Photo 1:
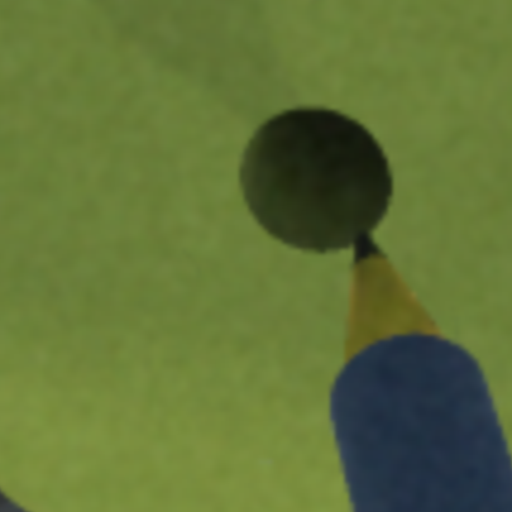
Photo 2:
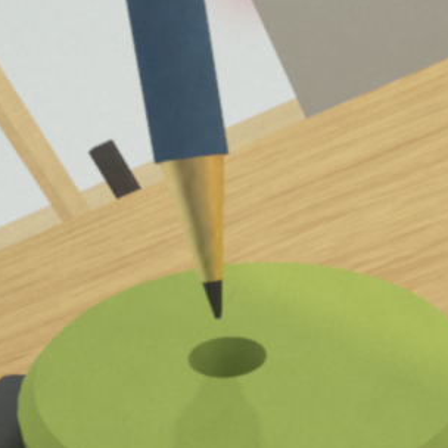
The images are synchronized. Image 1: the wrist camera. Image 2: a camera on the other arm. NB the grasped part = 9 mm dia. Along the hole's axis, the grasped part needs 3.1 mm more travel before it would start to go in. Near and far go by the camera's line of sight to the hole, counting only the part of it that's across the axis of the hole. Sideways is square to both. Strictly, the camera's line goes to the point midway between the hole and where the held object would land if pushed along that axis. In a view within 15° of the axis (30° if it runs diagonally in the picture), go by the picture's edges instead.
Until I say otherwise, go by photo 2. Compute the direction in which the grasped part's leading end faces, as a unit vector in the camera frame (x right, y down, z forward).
[0.13, 0.97, 0.20]

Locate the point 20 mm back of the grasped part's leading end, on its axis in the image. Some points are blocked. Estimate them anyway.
[191, 156]

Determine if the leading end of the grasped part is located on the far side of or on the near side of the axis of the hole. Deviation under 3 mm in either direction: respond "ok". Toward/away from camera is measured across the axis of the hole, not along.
far side

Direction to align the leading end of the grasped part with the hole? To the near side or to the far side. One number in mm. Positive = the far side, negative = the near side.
-4.2

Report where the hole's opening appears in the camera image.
[227, 356]

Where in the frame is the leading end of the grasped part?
[218, 318]

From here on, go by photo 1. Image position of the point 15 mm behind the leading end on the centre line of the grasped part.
[397, 359]

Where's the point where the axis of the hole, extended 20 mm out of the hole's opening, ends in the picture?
[254, 280]

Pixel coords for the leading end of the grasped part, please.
[362, 237]

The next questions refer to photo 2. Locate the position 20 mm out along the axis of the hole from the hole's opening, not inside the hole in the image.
[216, 201]

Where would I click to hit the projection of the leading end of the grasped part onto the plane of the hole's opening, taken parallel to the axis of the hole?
[220, 339]

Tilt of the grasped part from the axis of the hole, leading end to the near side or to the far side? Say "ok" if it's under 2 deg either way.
near side

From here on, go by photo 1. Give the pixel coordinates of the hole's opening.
[316, 180]

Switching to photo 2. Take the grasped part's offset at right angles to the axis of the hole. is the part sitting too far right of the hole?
no

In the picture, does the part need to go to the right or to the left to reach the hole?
It needs to go to the right.

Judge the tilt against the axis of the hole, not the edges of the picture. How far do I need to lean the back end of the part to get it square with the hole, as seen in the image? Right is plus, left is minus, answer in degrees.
5°

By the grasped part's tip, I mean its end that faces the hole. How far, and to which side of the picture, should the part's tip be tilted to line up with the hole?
5° to the left

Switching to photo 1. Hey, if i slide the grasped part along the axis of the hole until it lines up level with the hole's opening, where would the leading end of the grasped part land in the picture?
[370, 222]
